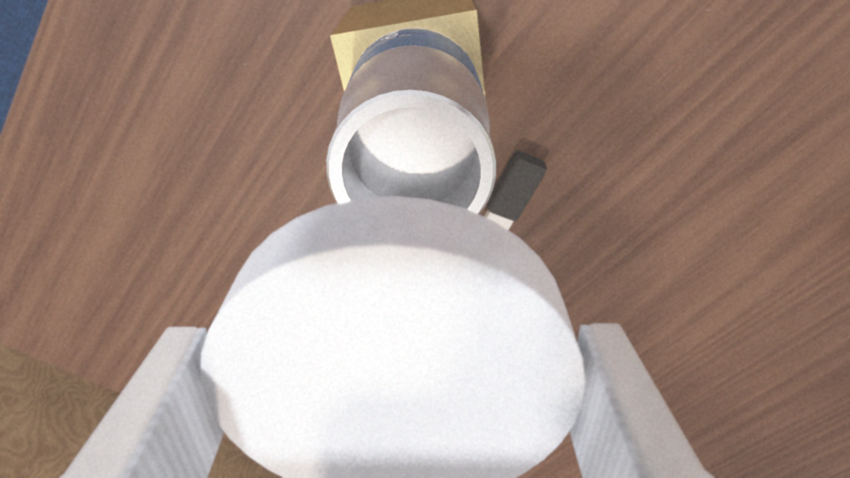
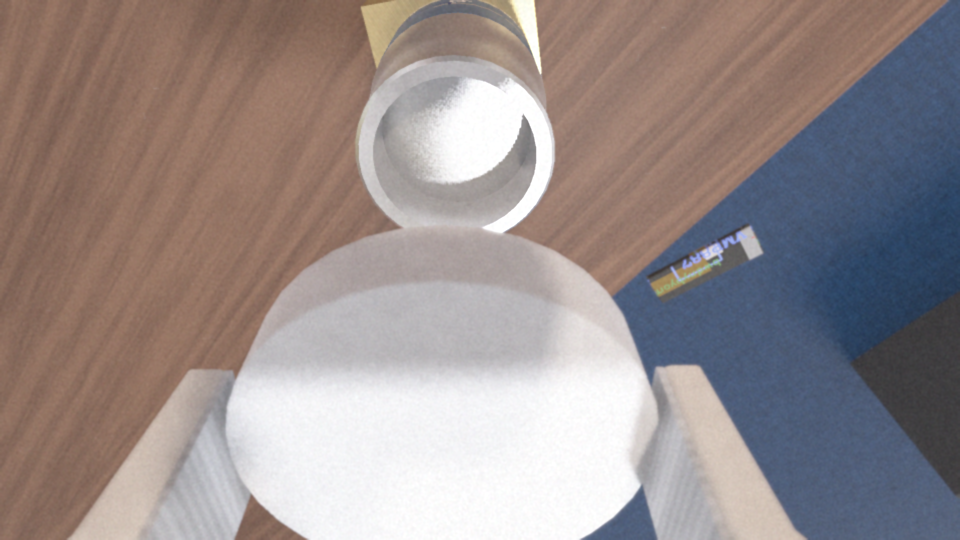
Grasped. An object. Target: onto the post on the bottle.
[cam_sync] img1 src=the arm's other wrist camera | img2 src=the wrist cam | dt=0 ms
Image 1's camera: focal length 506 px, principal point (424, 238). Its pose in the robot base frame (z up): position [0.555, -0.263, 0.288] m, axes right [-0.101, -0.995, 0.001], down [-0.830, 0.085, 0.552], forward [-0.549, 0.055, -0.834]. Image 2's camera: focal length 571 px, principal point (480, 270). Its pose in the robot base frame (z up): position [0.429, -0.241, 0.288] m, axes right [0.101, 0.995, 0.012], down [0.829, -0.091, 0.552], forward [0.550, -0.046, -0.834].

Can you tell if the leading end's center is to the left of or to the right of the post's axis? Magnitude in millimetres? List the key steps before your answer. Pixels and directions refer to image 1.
Leading end at (397, 341), post at (411, 175)
Gap along the axis ≈ 76.1 mm
Pushed straight on, it lands at (409, 158)
Its miss has a component of 3.1 px to the left
Scale that way ≈ 3.3 px/mm
Offset = 3.1 / 3.3 = 0.9 mm
So: Left, 0.9 mm
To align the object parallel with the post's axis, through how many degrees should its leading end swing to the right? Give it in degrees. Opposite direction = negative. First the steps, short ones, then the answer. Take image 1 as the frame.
Leading end at (397, 341)
10 mm back along its center line: (394, 386)
If it were straight, that would be at (395, 386)
The difference has a component of 0.6 px to the left
At about 6.34 px/mm, that's 0.6 / 6.34 = 0.1 mm
Its back end leans asin(0.1 / 10) = 1° that way, so its leading end points to the right
So: -1
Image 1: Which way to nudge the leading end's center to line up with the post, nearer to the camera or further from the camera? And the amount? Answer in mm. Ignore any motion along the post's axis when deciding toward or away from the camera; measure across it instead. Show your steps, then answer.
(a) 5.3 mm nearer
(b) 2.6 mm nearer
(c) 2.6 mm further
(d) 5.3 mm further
Image 1: leading end at (397, 341), post at (411, 175)
Image 2: leading end at (447, 387), post at (455, 160)
Let g be the gap along the axis, d the offset away from image 1's camera, and s the offset to the right in image 1
s ≈ -0.9 mm
In image 1 it looks 28.7 mm out along the axis: 0.44 g + 0.9 d + 0.01 s = 28.7
In image 2 it looks 34.6 mm out along the axis: 0.39 g - 0.92 d + 0.01 s = 34.6
Solving: g = 76.2 mm, d = -5.3 mm
So: d
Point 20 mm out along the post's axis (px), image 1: (409, 208)
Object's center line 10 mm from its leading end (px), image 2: (446, 439)
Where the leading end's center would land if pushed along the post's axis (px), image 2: (457, 180)
